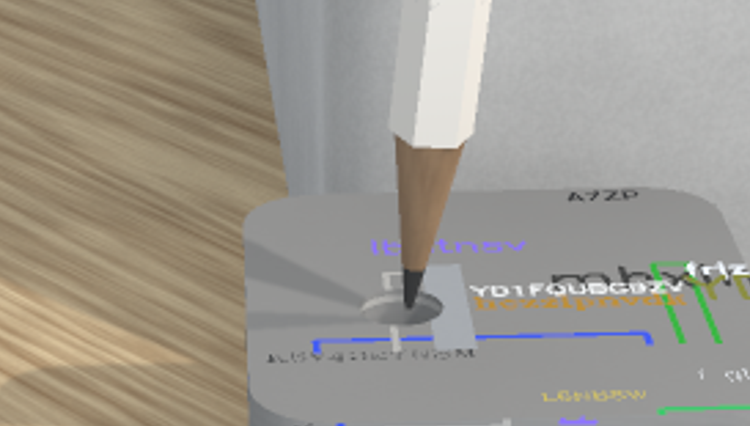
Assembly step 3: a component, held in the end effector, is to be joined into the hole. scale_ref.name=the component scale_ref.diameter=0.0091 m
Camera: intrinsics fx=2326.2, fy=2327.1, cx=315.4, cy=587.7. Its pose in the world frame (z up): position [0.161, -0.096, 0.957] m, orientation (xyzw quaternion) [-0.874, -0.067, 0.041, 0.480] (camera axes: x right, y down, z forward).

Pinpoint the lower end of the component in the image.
(408, 307)
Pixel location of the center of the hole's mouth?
(400, 307)
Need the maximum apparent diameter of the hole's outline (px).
85
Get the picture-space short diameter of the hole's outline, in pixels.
37
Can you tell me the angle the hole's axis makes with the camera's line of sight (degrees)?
64.5
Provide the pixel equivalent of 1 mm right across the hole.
8.9
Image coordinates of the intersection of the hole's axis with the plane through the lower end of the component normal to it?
(400, 294)
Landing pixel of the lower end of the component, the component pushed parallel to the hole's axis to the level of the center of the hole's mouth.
(408, 319)
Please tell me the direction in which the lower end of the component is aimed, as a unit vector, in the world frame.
[-0.10, 0.07, -0.99]
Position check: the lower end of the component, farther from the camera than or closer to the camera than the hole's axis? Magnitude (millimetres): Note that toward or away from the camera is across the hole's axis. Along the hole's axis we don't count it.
3 mm closer
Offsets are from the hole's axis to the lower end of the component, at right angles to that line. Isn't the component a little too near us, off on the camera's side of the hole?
Yes
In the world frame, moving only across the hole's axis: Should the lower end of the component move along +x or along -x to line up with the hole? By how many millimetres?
1 mm -x
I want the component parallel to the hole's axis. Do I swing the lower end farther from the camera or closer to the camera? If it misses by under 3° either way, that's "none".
closer
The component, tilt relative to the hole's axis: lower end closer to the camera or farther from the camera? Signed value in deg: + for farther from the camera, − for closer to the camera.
4.6
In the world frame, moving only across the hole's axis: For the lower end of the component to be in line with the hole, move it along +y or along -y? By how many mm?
3 mm +y
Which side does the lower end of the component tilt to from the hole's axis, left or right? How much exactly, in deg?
5.5° left
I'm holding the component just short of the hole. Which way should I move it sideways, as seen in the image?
Left.
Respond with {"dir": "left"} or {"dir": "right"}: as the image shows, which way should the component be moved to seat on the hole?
{"dir": "left"}
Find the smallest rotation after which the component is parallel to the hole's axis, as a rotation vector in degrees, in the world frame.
[-4, -6, 0]
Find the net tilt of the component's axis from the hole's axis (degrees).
7.1
